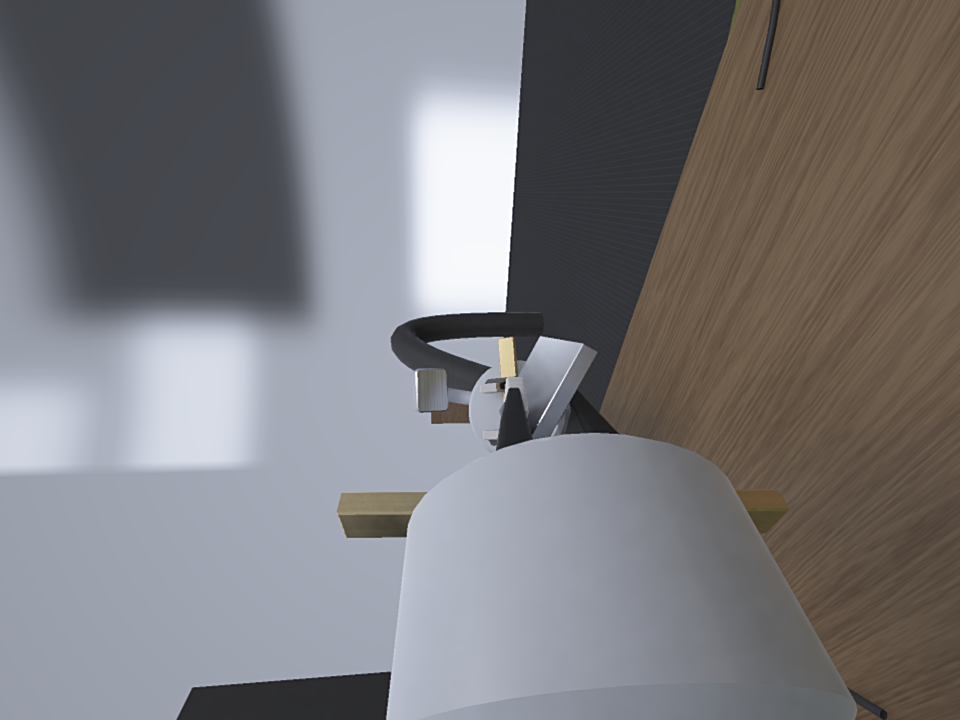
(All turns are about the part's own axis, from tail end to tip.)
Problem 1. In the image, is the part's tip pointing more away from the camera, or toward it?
Away
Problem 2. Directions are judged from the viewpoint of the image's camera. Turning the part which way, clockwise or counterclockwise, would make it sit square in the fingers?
Counterclockwise
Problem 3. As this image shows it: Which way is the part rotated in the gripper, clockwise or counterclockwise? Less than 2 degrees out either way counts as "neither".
Clockwise
